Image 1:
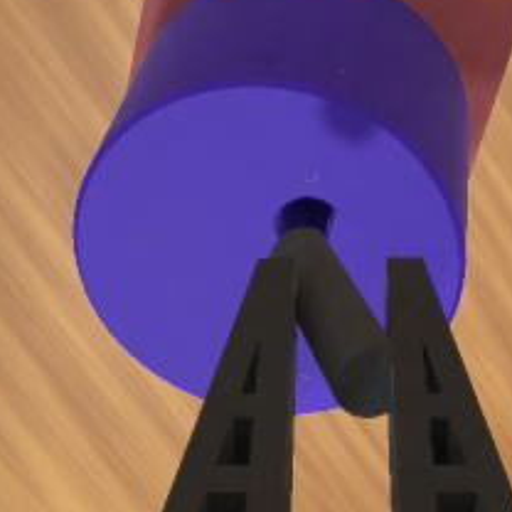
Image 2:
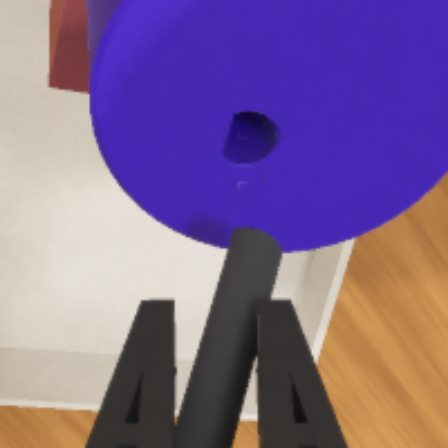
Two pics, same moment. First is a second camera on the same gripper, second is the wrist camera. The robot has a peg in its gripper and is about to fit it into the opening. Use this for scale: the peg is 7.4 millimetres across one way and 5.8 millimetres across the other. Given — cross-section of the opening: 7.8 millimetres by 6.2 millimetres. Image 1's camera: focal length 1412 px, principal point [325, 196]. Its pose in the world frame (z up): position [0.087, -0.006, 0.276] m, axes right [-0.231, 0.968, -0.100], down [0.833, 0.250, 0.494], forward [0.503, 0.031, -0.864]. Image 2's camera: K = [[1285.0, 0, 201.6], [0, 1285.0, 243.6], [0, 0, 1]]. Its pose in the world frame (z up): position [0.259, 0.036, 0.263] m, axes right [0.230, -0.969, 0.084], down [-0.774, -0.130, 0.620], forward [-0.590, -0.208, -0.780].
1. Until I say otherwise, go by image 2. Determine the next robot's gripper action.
Tilt the peg's back end 19.9 degrees right and 7.7 degrees closer to the camera, pivoting on its tip. Twist it 13.6 degrees clockwise, as seen from its back end. Move the peg 1.8 mm right and 4.8 mm closer to the camera. Then guide it straight in.
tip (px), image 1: [302, 257]
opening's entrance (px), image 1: [309, 226]
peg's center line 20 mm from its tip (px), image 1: [344, 331]
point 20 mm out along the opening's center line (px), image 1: [288, 321]
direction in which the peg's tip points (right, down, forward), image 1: [-0.22, -0.32, 0.92]
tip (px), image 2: [252, 246]
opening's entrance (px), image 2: [246, 139]
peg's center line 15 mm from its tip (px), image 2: [223, 347]
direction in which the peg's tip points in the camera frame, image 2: [0.23, -0.74, 0.63]
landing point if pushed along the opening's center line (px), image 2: [238, 173]
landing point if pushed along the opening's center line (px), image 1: [316, 191]
